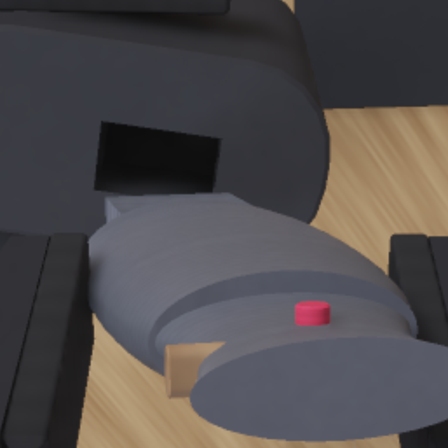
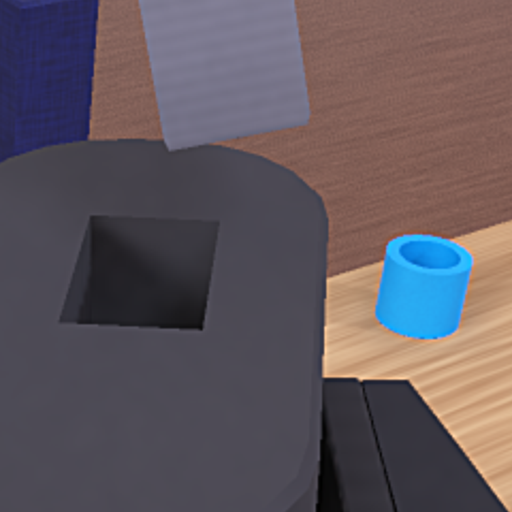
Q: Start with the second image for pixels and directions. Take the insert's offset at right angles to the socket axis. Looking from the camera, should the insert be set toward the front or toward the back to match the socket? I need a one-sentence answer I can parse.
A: It should be set toward the front.
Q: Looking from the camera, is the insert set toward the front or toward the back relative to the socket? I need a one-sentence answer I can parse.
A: It is set toward the back.
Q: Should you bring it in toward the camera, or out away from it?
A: In toward the camera
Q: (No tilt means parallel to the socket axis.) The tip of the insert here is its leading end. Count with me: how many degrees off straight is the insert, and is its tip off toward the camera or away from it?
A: 9.9 degrees, toward the camera.
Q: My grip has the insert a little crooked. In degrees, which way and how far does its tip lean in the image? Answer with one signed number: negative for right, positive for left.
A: -10.8°
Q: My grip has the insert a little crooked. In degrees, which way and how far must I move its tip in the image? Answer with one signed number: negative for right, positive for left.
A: 10.8°
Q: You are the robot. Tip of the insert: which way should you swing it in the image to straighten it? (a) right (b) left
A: b
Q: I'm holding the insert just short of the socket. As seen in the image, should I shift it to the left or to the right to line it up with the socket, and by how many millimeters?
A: To the left, 4 mm
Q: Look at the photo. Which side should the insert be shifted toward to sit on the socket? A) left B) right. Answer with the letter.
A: A
